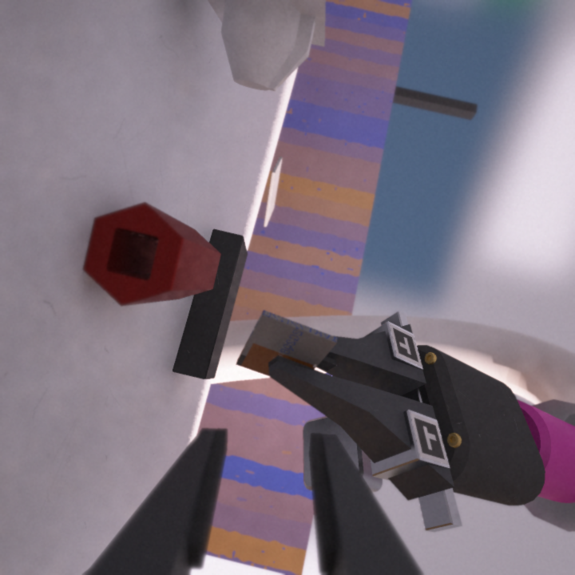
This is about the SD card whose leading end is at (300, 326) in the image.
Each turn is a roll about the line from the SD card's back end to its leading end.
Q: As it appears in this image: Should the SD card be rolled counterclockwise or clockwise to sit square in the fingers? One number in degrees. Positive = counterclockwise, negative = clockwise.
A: 12
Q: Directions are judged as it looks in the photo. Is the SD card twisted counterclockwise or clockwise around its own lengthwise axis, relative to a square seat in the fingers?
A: Clockwise
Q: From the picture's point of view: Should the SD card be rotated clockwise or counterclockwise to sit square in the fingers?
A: Counterclockwise
